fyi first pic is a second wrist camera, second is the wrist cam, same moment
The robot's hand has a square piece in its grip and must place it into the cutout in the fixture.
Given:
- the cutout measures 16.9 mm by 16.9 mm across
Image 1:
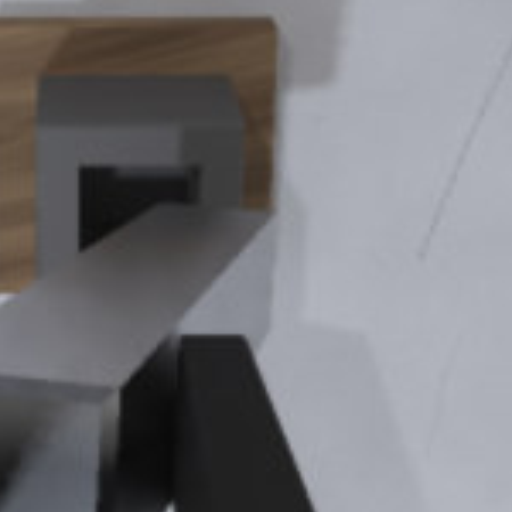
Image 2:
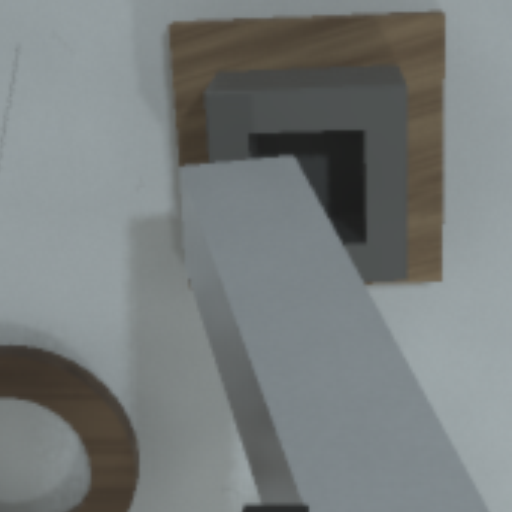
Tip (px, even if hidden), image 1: [216, 264]
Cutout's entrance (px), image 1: [139, 222]
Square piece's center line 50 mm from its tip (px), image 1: [138, 346]
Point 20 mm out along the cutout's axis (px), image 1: [146, 283]
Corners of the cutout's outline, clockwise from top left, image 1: [78, 166], [200, 165], [198, 277], [78, 278]
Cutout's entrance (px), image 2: [308, 189]
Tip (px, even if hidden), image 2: [236, 209]
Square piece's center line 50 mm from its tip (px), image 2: [331, 430]
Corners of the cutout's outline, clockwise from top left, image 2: [248, 133], [365, 129], [367, 243], [254, 247]
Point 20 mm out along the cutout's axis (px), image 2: [306, 223]
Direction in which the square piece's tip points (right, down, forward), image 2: [-0.23, -0.59, 0.77]
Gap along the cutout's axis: 13.1 mm
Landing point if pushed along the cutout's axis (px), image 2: [243, 188]
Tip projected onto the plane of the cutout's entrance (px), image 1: [207, 225]

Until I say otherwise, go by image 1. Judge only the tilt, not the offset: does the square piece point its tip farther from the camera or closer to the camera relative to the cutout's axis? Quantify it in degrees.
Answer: Farther, 17°

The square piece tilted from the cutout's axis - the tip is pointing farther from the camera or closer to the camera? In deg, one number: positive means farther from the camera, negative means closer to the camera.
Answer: 17

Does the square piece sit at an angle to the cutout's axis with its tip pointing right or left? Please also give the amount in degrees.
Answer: Right, 12°

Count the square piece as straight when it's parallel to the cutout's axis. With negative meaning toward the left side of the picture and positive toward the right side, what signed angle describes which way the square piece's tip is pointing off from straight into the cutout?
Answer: +12°

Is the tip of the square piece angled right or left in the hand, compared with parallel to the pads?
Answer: Right

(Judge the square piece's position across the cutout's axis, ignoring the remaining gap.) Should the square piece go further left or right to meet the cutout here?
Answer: left

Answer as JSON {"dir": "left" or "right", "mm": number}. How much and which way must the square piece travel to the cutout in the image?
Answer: {"dir": "left", "mm": 9.4}

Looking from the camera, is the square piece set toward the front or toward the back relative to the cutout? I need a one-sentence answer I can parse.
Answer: It is set toward the back.

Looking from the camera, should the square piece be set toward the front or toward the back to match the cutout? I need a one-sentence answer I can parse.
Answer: It should be set toward the front.

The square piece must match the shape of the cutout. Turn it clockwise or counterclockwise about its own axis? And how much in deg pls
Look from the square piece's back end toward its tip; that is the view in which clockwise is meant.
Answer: Counterclockwise, 1°

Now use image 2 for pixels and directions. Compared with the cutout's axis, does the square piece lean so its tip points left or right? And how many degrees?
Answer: Left, 15°

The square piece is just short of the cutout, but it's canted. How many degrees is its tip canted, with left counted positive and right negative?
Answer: +15°
